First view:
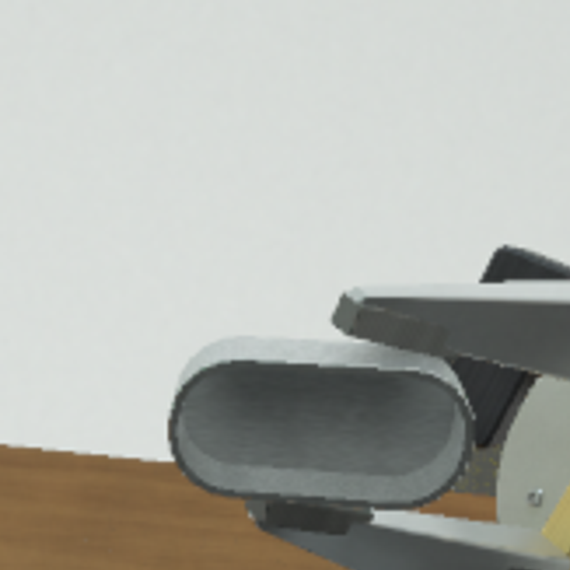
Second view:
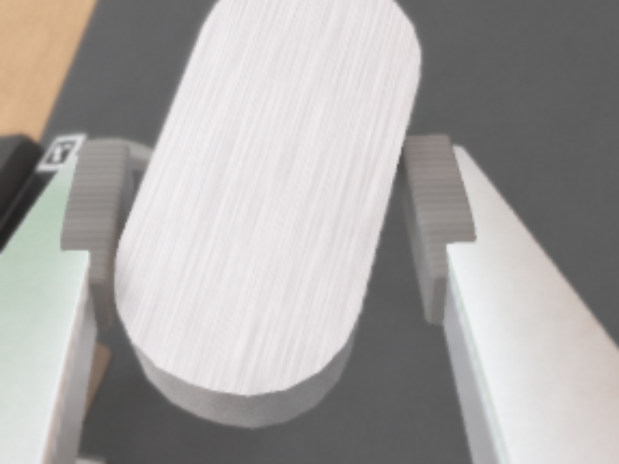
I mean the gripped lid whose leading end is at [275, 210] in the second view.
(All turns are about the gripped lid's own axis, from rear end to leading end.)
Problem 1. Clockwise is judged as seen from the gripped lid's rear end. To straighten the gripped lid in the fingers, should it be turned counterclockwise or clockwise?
Counterclockwise

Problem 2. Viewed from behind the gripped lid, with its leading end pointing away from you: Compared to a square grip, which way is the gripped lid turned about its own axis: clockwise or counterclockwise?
Clockwise

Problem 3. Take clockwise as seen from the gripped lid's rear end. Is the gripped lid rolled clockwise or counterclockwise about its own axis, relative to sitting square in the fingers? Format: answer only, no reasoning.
Clockwise
